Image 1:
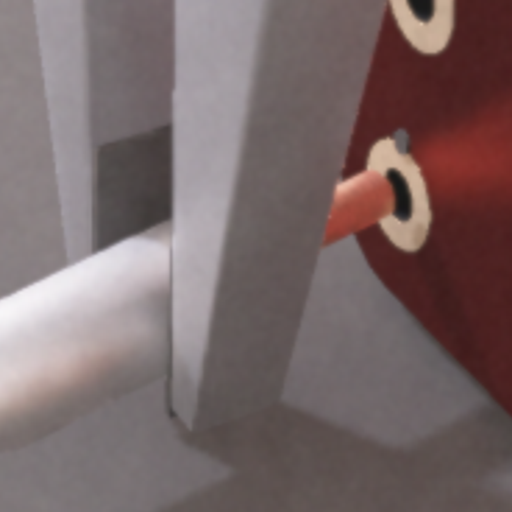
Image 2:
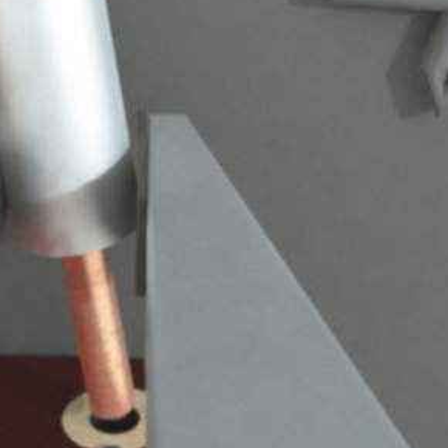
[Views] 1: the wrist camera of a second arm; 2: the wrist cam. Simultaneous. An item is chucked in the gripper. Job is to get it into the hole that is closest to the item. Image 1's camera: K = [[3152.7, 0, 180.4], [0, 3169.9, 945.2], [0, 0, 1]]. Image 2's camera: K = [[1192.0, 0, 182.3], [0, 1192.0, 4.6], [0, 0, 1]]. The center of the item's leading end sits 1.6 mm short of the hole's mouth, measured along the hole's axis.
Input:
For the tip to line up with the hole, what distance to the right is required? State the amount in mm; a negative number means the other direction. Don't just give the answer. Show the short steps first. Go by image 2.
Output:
Tip at (113, 410), hole at (114, 418)
Gap along the axis ≈ 1.6 mm
Pushed straight in, it lands at (113, 425)
Its miss has a component of 0.8 px to the left
Scale that way ≈ 11.37 px/mm
Offset = 0.8 / 11.37 = 0.1 mm
Final answer: 0.1
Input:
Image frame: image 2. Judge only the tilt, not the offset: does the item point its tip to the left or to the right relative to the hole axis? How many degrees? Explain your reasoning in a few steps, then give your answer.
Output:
Tip at (113, 410)
30 mm back along its center line: (53, 90)
If it were straight, that would be at (114, 88)
The difference has a component of 60.6 px to the left
At about 12.52 px/mm, that's 60.6 / 12.52 = 4.8 mm
Its back end leans asin(4.8 / 30) = 9° that way, so its tip points to the right
Final answer: Right, 9°
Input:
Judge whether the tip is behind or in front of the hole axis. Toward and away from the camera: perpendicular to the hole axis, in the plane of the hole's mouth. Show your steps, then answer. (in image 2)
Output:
Image 2: tip at (113, 410), hole at (114, 418)
Image 1: tip at (383, 190), hole at (398, 195)
Let g be the gap along the axis, d the offset away from image 2's camera, and s the offset to the right in image 2
s ≈ -0.1 mm
In image 2 it looks 0.7 mm out along the axis: 0.81 g + 0.59 d = 0.7
In image 1 it looks -0.7 mm across the axis (down is positive): 0.78 d - 0.62 s = -0.7
Solving: g = 1.6 mm, d = -1.0 mm
Final answer: In front
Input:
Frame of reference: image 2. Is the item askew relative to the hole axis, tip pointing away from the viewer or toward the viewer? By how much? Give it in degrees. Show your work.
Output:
If it were straight, the item would be seen about 54° from end-on
It's seen about 56° from end-on
Its back end leans 56 - 54 = 2° away from the viewer, so its tip points toward the viewer
Final answer: Toward, 2°
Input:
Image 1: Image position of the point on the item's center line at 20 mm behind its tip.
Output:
(193, 284)
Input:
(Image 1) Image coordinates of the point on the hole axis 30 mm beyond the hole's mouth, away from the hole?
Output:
(76, 300)
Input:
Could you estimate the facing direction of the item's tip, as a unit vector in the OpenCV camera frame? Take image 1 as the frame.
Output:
[0.77, -0.47, 0.43]
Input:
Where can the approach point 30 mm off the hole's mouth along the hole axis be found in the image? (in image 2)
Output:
(114, 103)
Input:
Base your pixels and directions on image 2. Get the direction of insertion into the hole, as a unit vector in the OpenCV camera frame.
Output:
[-0.02, 0.96, 0.29]
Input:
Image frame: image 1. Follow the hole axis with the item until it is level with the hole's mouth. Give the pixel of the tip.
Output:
(399, 185)
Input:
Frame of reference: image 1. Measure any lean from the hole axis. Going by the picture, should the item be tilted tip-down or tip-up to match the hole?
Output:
tip-down
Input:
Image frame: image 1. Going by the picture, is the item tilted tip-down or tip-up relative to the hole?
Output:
tip-up
